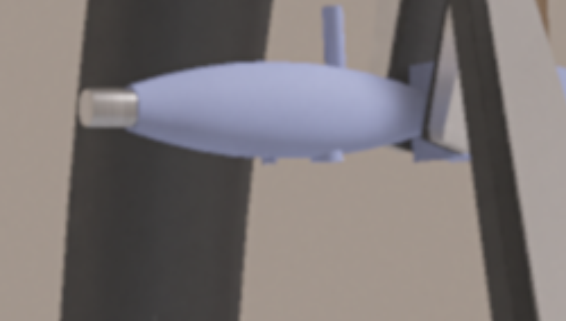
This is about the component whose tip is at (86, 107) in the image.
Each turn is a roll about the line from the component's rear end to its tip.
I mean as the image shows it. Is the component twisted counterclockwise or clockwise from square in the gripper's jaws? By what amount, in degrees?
4° counterclockwise

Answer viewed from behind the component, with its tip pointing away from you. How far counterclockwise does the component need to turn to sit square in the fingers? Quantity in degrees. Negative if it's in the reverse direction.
4

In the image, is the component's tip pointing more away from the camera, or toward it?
Toward
